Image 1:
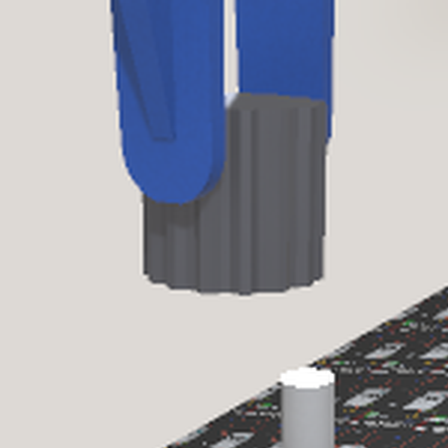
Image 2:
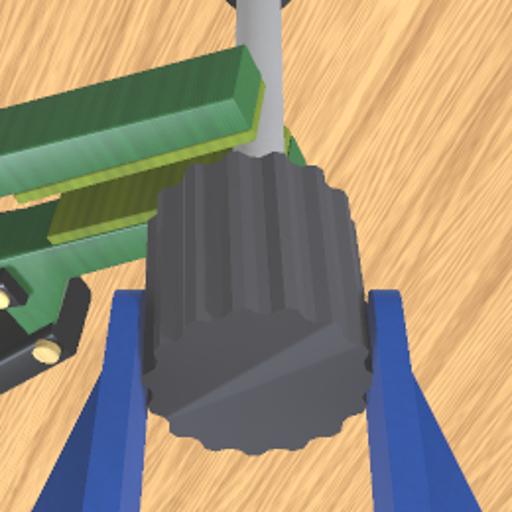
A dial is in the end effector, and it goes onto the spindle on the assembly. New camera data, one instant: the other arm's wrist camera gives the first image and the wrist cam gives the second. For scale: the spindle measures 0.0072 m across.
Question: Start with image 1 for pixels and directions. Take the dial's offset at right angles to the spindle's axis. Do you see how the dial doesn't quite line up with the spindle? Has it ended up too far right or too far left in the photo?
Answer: It's ended up too far left.
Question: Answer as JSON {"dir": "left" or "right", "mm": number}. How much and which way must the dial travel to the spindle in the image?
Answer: {"dir": "right", "mm": 9.5}
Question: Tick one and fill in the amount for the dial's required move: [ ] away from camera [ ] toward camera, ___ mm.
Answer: Toward camera, 4.9 mm
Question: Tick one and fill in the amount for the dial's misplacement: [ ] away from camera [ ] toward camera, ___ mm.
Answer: Away from camera, 4.9 mm
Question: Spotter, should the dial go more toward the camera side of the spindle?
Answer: Yes
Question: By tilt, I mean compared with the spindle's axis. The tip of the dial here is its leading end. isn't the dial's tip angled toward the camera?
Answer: yes
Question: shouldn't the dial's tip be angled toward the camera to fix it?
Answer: no
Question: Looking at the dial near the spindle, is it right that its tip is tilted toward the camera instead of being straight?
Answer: Yes
